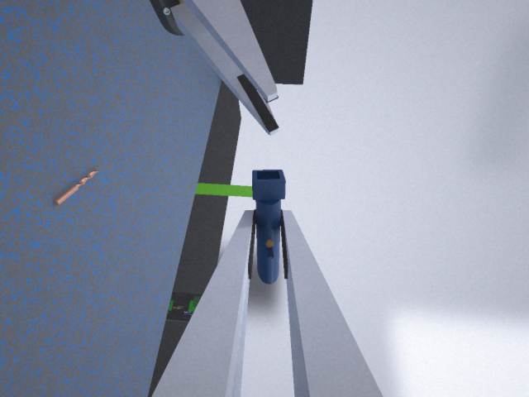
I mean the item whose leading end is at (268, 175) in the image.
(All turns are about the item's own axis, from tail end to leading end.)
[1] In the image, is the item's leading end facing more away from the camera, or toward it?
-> toward
